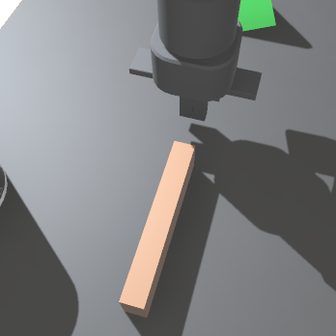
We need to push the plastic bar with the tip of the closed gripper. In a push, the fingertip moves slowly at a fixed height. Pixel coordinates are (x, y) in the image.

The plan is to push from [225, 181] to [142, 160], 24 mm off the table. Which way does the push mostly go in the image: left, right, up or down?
left

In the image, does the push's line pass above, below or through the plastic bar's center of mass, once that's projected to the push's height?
Above it

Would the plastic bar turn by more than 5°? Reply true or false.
true
